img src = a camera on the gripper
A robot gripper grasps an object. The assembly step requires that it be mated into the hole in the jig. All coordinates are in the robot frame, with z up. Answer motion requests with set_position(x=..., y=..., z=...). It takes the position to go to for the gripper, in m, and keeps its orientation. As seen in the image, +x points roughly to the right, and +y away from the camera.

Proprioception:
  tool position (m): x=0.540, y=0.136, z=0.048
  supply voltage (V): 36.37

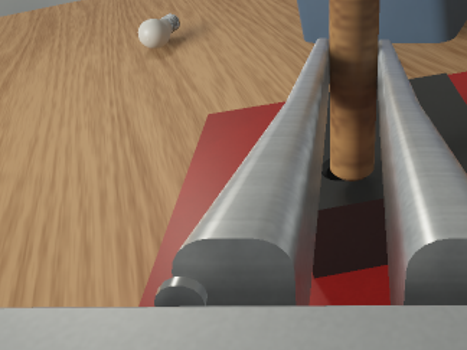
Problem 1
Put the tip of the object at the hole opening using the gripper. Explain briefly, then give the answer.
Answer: Now at x=0.540, y=0.136, z=0.048
Move by x=-0.002, y=0.008, z=-0.003
x: 0.540 - 0.002 = 0.538
y: 0.136 + 0.008 = 0.144
z: 0.048 - 0.003 = 0.045
=> set_position(x=0.538, y=0.144, z=0.045)
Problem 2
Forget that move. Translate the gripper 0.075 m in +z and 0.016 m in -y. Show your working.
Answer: Now at x=0.540, y=0.136, z=0.048
Move by x=0.000, y=-0.016, z=0.075
x: 0.540 + 0.000 = 0.540
y: 0.136 - 0.016 = 0.120
z: 0.048 + 0.075 = 0.123
=> set_position(x=0.540, y=0.120, z=0.123)
